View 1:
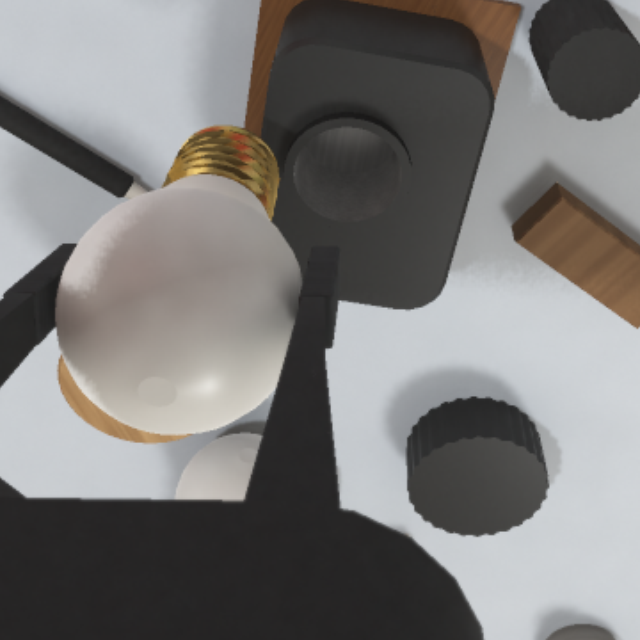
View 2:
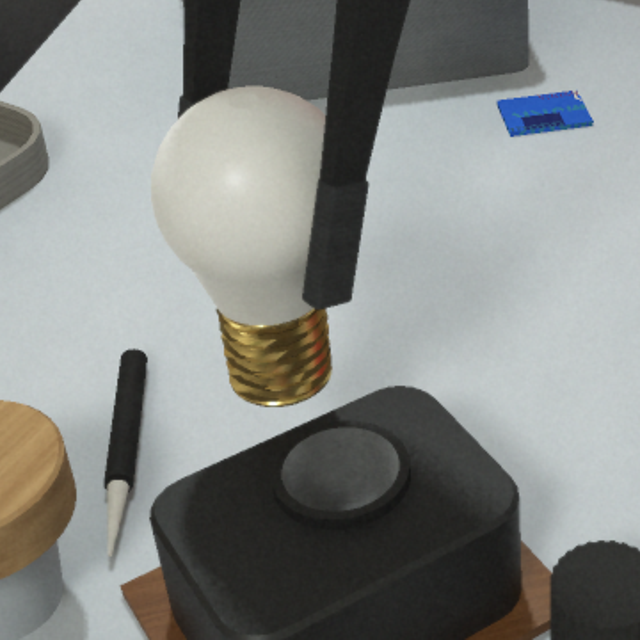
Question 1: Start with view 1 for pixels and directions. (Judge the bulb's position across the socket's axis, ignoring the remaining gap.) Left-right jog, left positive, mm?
-29.4 mm
